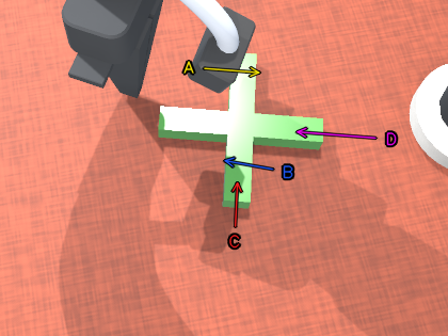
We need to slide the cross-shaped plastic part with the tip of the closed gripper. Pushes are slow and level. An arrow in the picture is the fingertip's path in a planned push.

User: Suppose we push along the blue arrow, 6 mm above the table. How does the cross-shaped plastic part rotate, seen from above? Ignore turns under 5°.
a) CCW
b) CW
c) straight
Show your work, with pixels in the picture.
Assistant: The push goes from (272, 169) to (225, 160).
In the picture, it goes mostly left.
The center of mass is at (240, 128).
The push's line passes below the center of mass.
Pushing left, below the center of mass, turns it clockwise.
Answer: b
